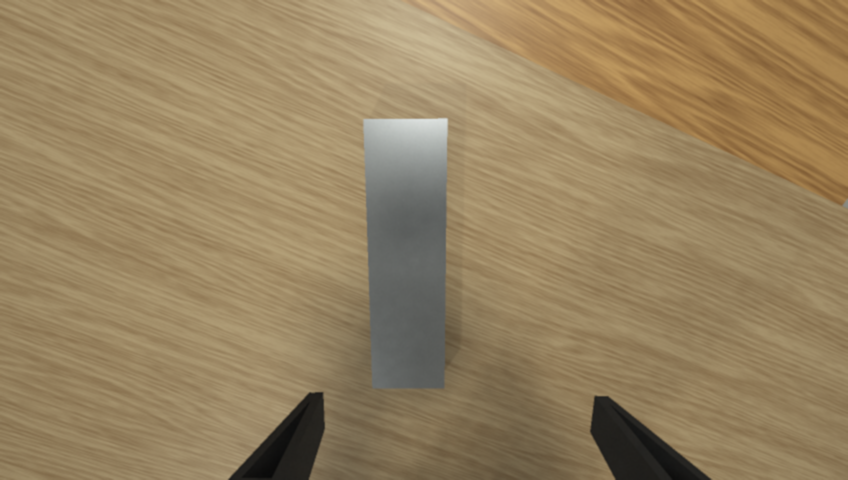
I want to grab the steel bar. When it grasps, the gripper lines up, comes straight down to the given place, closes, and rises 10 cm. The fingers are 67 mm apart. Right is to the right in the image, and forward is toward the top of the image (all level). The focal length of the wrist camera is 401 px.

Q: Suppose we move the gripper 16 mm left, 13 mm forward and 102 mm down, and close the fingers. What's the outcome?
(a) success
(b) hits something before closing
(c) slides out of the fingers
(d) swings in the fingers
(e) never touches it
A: a
